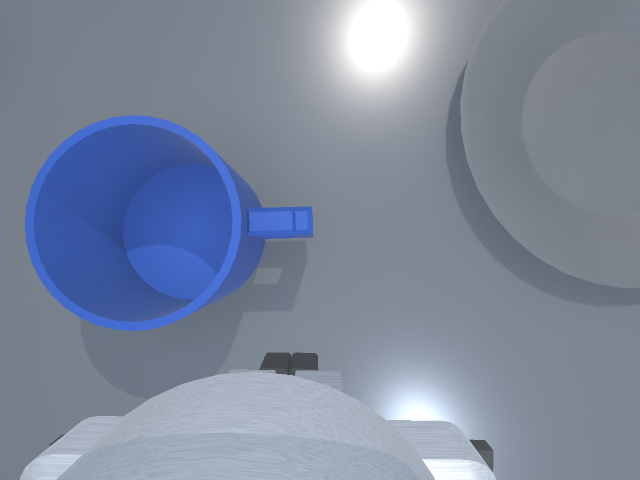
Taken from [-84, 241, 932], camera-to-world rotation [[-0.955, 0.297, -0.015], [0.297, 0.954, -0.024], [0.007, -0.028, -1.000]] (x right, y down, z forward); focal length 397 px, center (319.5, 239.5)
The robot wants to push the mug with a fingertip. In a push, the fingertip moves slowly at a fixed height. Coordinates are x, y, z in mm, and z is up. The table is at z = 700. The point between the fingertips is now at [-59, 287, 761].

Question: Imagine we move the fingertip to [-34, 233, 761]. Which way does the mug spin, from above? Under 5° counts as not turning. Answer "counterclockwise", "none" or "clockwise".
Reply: none
